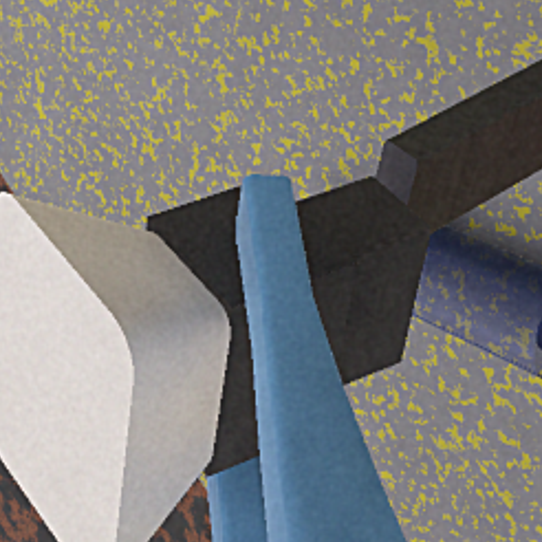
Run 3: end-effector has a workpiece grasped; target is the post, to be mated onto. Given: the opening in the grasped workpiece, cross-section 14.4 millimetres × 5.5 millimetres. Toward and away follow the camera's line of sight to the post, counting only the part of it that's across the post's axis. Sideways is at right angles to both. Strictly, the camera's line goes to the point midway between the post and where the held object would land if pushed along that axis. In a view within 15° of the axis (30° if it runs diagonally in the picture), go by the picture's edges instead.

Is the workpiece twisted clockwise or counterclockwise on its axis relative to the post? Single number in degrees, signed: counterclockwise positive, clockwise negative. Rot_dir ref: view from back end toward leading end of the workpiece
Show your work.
Across its leading end, its midline runs from (358, 242) to (418, 298)
Matched to the post, that would run from (358, 240) to (417, 299)
So it's rolled about 3° counterclockwise
Answer: 3

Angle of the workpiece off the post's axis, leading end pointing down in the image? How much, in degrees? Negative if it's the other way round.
8

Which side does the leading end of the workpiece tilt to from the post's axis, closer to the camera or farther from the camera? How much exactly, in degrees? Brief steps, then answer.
If it were straight, the workpiece would be seen about 50° from end-on
It's seen about 56° from end-on
Its back end leans 56 - 50 = 6° farther from the camera, so its leading end points closer to the camera
Answer: Closer, 6°

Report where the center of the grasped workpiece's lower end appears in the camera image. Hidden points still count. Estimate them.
(387, 269)

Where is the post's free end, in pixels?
(388, 199)

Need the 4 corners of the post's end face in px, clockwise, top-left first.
(385, 138), (418, 161), (392, 258), (360, 234)

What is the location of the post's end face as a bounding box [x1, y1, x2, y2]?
[360, 138, 418, 258]

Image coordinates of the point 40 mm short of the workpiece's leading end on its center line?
(51, 394)

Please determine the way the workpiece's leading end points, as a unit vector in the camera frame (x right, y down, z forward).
[0.88, -0.24, 0.42]

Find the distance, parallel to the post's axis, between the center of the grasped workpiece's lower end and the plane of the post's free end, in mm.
5.4 mm

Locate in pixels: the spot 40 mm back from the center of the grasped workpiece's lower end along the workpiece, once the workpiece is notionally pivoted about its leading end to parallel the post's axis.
(93, 441)

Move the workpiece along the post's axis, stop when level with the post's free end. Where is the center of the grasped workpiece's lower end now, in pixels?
(421, 249)
